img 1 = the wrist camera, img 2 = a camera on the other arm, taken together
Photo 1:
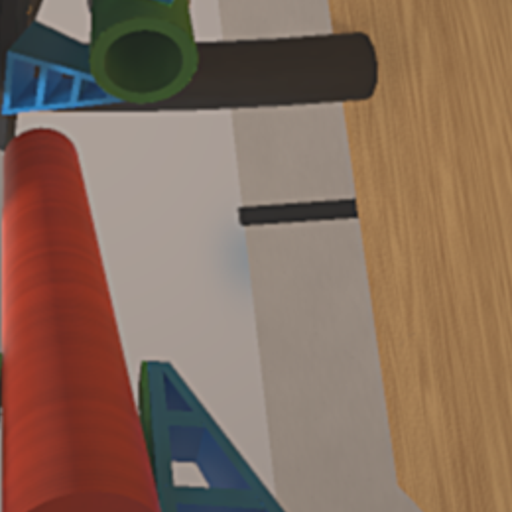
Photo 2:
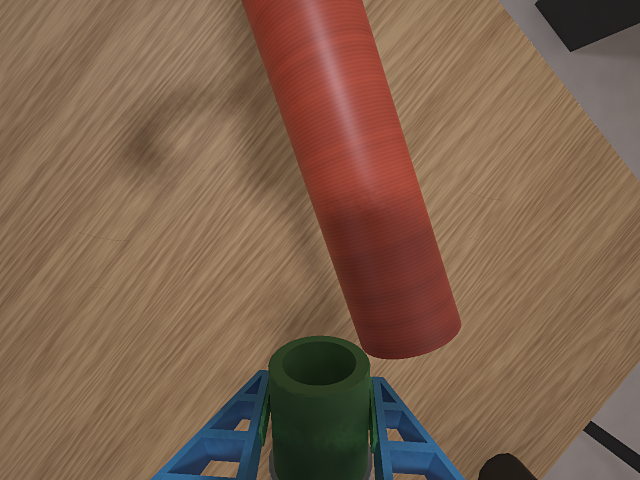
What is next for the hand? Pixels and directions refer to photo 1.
Tilt the grasped peg's tail end 8° left and 18° away from the camera, pivoting on its leading end. Shift the grasped peg 26 mm right and 16 mm toward the camera. Then guide it straight in.
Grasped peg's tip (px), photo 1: (40, 161)
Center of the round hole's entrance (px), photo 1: (143, 62)
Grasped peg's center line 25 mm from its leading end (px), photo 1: (46, 213)
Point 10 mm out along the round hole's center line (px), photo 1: (144, 85)
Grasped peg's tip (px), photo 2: (408, 330)
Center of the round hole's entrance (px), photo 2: (319, 361)
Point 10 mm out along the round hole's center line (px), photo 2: (318, 329)
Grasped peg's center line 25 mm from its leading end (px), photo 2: (369, 212)
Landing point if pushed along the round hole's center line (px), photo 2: (403, 428)
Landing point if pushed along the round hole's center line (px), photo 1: (47, 104)
